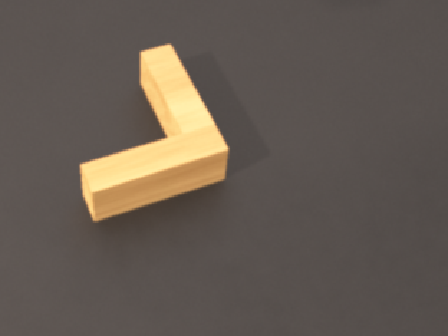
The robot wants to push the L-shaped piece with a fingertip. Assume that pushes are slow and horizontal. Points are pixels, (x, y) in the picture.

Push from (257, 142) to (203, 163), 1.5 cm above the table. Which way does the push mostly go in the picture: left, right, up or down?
left

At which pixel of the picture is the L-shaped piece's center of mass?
(164, 139)

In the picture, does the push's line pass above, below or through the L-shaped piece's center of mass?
Below it

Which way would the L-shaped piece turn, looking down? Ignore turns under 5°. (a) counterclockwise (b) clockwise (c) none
b
